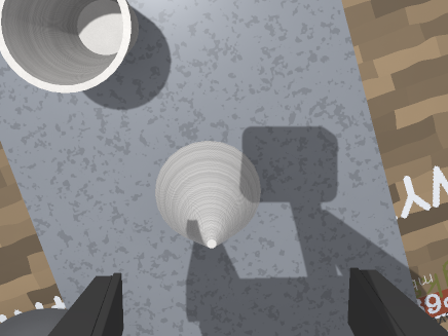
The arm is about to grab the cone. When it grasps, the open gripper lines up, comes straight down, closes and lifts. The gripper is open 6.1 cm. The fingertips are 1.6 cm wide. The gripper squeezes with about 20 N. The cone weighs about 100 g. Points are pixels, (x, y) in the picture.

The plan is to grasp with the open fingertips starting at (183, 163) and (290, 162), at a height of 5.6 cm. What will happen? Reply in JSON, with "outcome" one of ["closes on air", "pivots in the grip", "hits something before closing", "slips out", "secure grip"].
{"outcome": "closes on air"}
